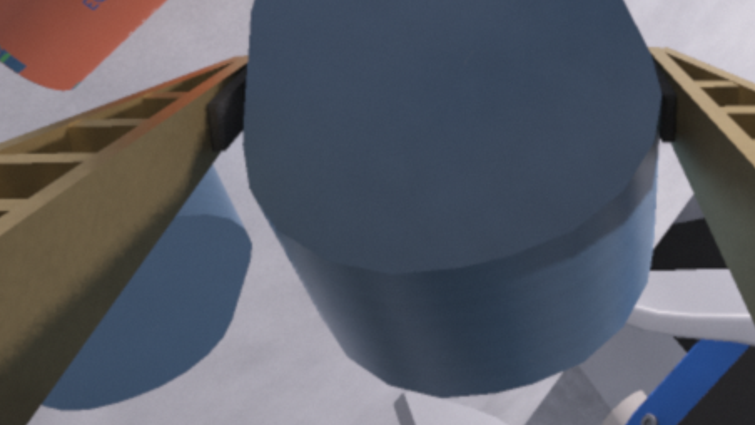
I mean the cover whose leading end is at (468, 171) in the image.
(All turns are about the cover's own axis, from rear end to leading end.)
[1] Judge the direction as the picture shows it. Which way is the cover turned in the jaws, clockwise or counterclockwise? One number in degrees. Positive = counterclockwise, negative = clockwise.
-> 11

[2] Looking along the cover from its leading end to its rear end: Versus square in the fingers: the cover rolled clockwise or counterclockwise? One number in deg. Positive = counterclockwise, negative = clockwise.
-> -11
